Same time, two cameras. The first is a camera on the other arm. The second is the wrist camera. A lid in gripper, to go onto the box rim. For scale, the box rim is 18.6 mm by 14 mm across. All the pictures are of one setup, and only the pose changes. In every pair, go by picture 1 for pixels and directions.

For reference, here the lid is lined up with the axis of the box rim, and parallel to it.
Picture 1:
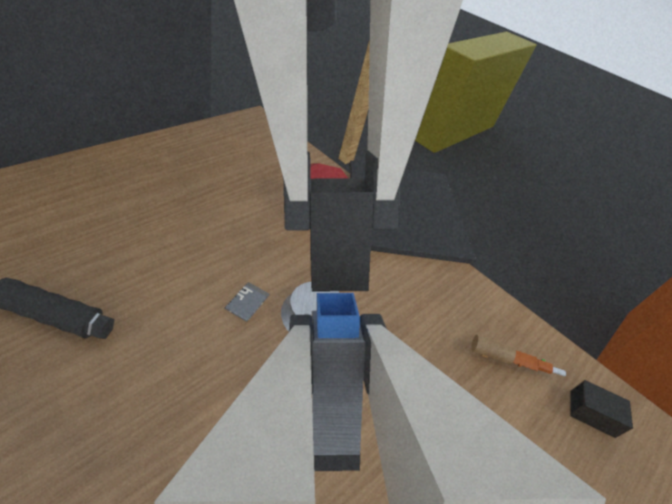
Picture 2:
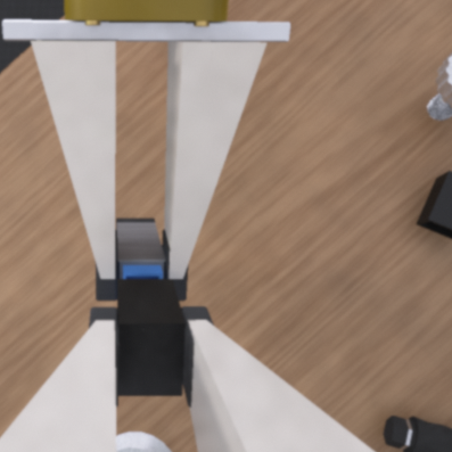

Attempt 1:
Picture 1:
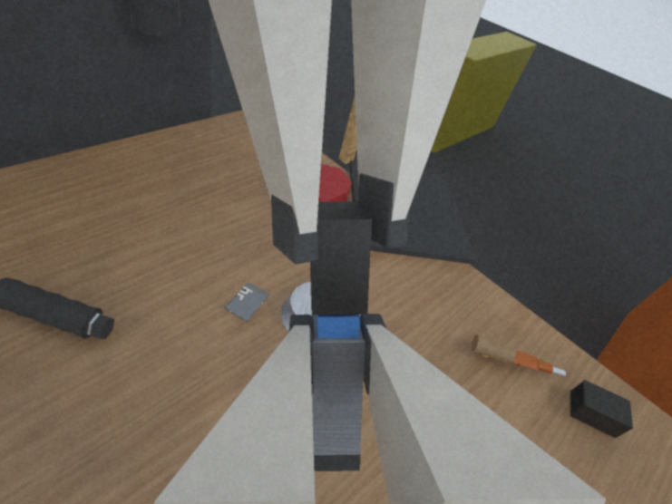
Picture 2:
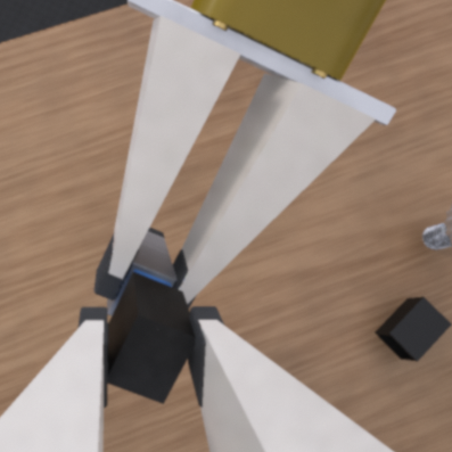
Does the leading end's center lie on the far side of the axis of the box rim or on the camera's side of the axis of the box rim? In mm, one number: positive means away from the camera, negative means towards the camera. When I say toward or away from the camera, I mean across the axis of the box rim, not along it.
-0.2

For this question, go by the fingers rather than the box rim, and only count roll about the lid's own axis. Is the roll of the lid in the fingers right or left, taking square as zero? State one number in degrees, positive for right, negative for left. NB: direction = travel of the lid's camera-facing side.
-24

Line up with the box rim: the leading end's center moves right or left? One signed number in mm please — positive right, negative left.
0.0

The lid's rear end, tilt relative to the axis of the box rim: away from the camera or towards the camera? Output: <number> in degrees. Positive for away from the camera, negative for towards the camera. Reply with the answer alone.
0
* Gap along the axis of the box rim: 2.2 mm

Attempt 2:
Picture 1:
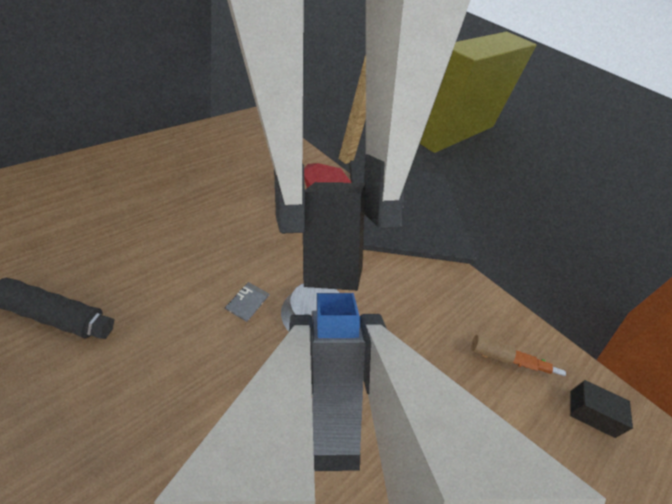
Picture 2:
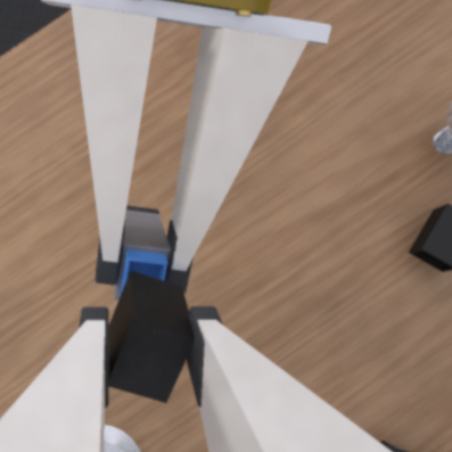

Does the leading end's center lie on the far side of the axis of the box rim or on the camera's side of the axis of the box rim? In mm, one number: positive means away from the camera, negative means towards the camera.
4.8

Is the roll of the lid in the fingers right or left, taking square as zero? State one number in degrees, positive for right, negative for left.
-19

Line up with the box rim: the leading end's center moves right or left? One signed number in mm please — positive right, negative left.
1.0

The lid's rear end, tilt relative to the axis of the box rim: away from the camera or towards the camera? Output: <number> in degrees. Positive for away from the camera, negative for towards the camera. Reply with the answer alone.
3
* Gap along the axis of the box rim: 8.4 mm

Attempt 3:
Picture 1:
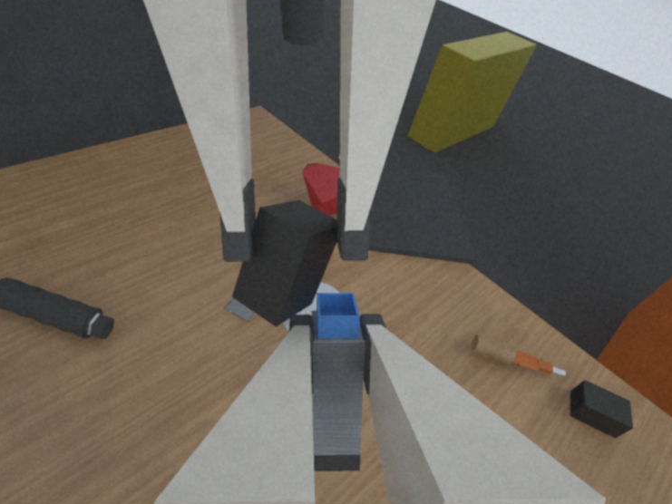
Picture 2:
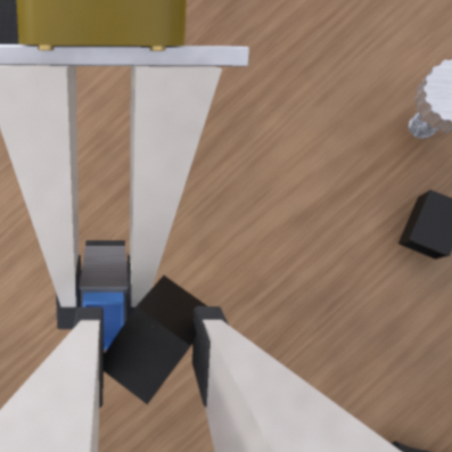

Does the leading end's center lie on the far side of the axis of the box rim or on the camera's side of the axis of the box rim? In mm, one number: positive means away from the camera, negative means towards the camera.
-5.7

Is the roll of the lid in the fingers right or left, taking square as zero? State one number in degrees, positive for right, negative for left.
-32

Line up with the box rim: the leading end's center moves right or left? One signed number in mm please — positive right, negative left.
22.3

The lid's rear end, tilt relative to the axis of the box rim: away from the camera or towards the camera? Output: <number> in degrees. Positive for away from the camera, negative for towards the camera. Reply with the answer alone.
-4
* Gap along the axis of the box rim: 4.3 mm

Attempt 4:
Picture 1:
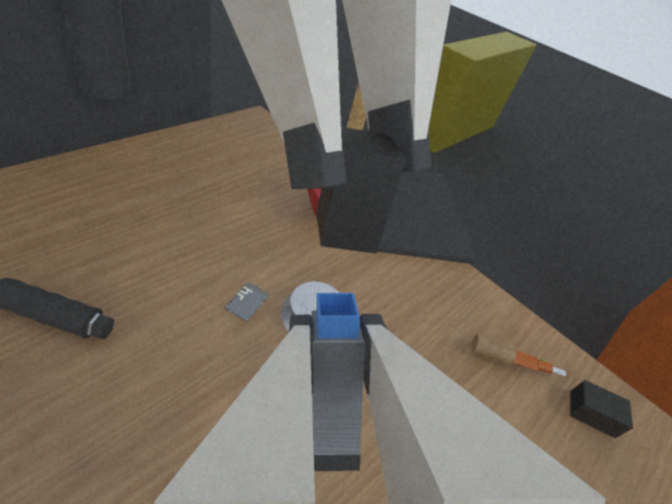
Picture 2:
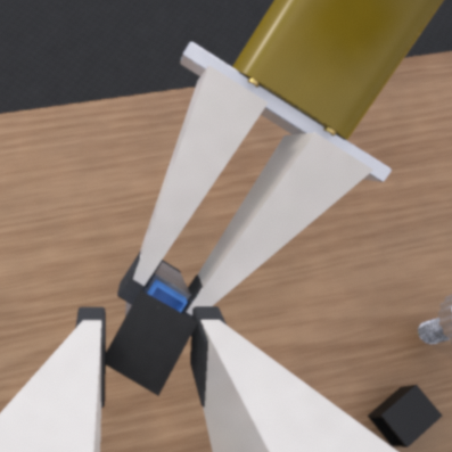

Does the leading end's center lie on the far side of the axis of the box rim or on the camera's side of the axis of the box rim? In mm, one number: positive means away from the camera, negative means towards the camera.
4.1

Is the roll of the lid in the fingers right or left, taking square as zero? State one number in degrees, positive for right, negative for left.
-30

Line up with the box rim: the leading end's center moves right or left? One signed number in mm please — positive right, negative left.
-2.0

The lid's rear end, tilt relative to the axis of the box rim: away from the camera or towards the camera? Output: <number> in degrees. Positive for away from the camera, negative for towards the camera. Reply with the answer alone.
-11
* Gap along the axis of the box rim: 25.6 mm

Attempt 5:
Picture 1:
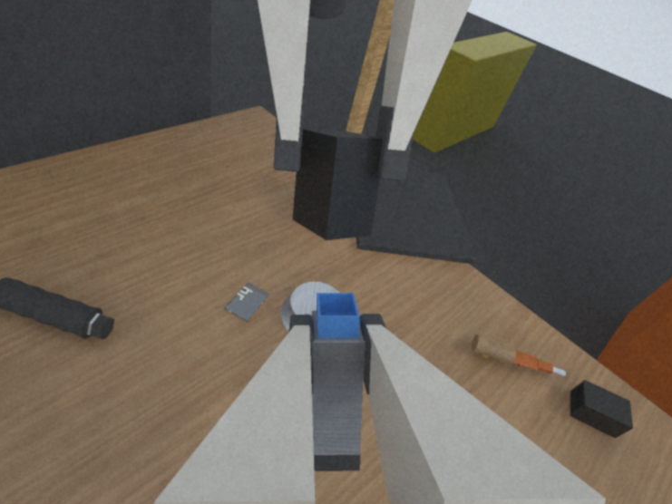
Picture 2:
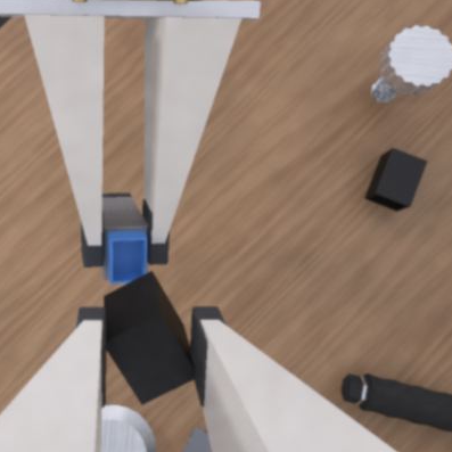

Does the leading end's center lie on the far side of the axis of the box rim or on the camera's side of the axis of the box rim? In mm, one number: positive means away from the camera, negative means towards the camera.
8.1

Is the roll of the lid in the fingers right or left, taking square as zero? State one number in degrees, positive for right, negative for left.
30

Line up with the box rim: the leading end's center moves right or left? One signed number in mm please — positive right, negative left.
2.7
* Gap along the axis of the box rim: 26.0 mm
